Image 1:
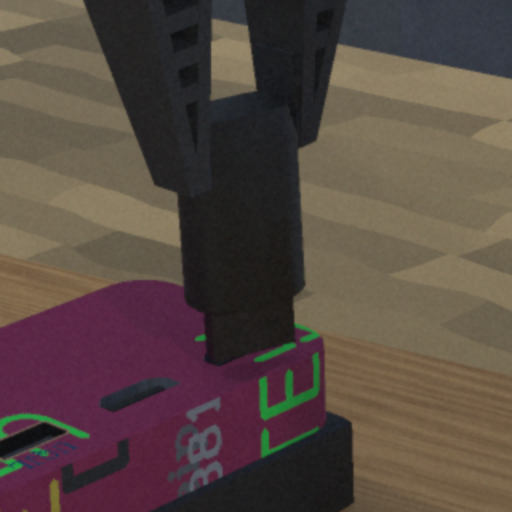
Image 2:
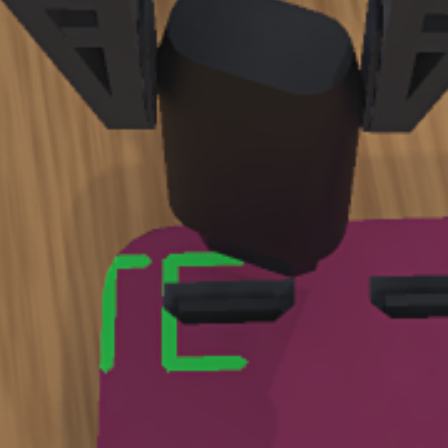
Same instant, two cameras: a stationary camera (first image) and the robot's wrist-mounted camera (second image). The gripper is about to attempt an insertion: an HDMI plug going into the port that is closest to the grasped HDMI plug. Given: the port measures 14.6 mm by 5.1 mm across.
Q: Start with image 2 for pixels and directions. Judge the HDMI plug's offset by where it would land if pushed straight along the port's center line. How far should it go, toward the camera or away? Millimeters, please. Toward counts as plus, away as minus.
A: +4.6 mm

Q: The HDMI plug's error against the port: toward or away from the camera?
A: Away

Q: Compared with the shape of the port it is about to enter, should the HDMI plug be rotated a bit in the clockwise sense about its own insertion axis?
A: No

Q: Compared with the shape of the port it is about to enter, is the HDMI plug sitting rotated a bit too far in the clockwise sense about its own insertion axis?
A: Yes

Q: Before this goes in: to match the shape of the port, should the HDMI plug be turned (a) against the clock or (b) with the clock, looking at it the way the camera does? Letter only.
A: a

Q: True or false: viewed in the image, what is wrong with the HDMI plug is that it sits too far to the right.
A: True

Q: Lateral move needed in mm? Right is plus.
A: -4.2 mm

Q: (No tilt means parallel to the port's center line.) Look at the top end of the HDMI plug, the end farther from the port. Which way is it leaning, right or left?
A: Right

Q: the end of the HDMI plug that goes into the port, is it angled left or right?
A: left

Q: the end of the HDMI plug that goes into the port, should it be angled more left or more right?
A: right
